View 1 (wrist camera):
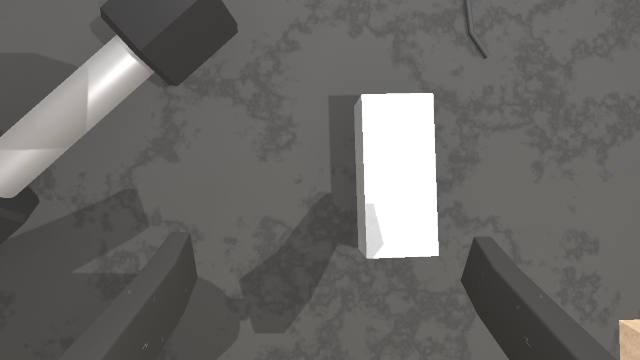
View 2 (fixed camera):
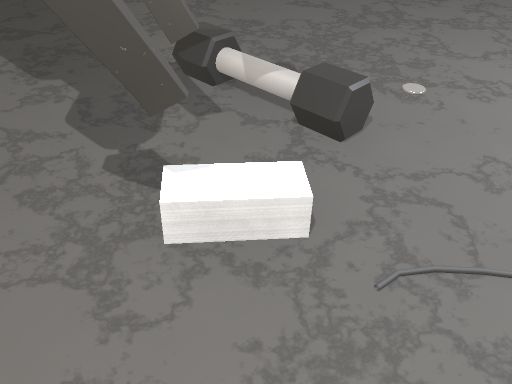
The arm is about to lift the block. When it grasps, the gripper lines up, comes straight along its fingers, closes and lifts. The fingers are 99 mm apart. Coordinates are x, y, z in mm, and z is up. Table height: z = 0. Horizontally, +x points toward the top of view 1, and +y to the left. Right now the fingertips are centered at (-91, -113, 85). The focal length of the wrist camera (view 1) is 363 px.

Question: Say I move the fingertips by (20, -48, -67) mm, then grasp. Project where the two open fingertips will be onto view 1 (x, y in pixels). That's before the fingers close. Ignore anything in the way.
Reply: (321, 194) and (499, 198)

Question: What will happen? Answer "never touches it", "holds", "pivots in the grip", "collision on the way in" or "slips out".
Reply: holds
